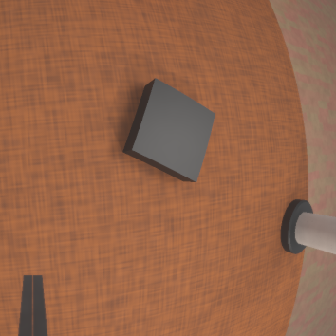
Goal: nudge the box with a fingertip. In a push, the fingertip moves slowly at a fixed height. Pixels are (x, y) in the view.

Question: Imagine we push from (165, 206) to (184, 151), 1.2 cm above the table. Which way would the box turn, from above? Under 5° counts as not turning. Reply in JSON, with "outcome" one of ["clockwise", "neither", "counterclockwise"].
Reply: {"outcome": "counterclockwise"}
